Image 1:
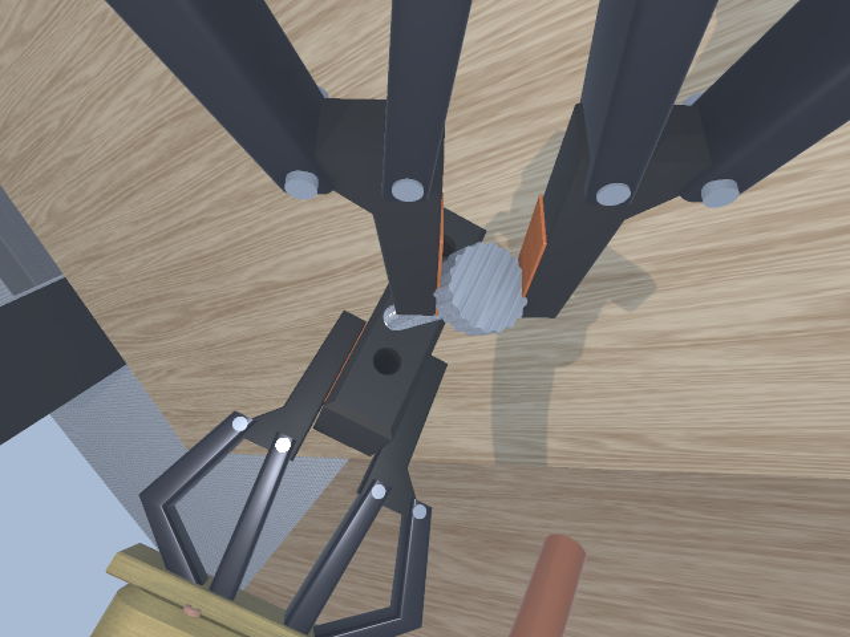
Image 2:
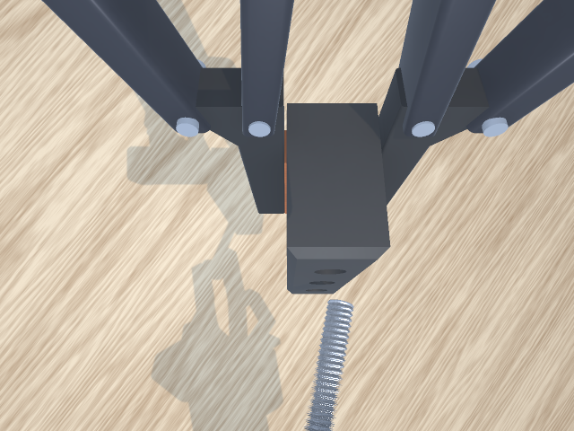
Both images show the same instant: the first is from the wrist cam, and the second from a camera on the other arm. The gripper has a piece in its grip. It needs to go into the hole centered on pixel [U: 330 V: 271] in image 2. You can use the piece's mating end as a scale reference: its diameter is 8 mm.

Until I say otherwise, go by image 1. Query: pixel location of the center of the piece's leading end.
(395, 317)

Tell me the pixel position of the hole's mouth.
(387, 361)

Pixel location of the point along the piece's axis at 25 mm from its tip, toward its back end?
(430, 306)

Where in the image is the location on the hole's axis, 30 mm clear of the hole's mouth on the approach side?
(411, 326)

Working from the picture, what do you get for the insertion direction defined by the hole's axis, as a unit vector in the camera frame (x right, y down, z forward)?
[-0.27, 0.36, 0.89]

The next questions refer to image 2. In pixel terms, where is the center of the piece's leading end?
(340, 303)

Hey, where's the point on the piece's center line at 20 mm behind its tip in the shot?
(328, 375)

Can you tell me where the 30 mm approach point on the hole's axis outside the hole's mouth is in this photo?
(334, 393)

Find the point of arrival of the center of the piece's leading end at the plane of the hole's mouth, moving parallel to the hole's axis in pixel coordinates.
(339, 277)

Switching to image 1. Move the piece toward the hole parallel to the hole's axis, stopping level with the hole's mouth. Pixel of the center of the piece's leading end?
(389, 326)

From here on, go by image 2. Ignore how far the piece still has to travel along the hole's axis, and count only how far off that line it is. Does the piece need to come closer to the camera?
Yes.

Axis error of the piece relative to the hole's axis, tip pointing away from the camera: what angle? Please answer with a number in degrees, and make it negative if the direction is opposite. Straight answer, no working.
11

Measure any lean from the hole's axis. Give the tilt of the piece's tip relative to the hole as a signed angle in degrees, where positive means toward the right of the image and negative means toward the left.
+12°

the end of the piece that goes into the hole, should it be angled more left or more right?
left

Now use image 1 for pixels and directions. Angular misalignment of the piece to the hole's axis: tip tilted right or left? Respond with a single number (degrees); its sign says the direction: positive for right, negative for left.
-9

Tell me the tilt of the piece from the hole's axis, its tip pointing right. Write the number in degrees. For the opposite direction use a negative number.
-9
